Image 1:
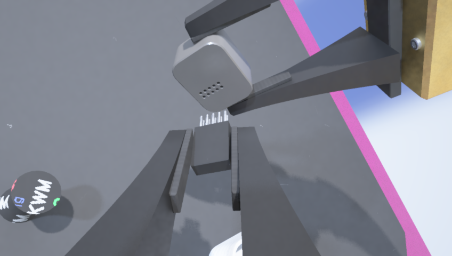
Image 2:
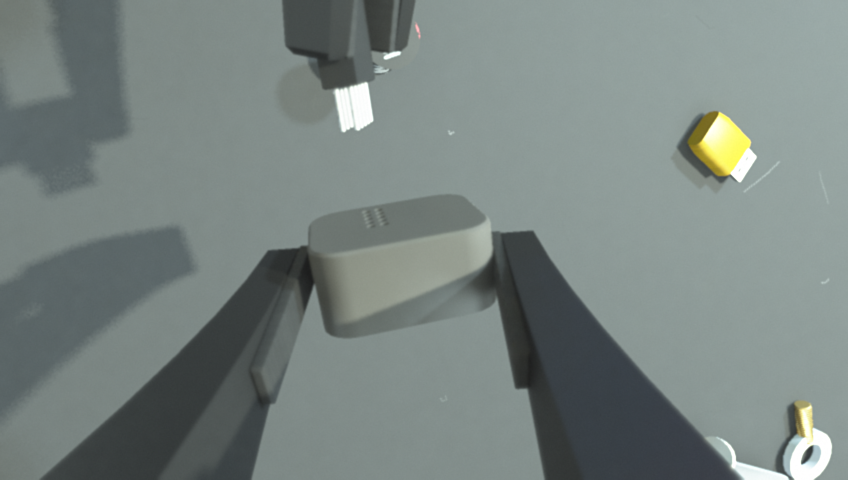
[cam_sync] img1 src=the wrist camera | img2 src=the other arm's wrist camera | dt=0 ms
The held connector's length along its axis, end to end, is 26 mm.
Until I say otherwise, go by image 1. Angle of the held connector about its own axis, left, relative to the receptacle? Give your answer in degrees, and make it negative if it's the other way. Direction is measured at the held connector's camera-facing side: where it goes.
-19

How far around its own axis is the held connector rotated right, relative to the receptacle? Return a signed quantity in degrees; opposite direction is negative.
+19
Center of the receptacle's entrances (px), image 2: (374, 217)

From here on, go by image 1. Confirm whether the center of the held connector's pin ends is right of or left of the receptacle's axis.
Right

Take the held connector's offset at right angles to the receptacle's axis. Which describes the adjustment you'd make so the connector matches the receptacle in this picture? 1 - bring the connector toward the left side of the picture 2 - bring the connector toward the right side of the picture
1
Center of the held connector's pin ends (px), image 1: (214, 116)
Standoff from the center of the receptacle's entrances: 18.3 mm

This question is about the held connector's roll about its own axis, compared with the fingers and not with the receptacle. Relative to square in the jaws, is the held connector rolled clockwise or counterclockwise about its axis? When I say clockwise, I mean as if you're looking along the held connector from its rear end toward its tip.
Counterclockwise
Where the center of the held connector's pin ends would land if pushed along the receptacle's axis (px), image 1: (215, 89)
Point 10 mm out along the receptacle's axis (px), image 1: (210, 104)

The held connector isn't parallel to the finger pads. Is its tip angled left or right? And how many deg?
0°
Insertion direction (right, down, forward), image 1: [0.00, -0.71, 0.71]
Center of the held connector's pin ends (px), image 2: (357, 125)

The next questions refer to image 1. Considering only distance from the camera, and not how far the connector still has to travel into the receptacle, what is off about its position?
It is too close to the camera
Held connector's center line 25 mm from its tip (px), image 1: (212, 164)
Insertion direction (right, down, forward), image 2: [0.12, 0.93, 0.34]
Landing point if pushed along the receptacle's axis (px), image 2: (373, 220)
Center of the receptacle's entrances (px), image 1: (211, 90)
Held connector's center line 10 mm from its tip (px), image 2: (348, 68)

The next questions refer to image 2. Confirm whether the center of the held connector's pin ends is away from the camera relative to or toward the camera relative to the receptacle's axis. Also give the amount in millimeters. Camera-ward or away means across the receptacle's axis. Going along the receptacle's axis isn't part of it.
Toward, 2.0 mm

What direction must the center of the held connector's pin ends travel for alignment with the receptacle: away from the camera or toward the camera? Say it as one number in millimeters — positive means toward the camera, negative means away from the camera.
-2.0
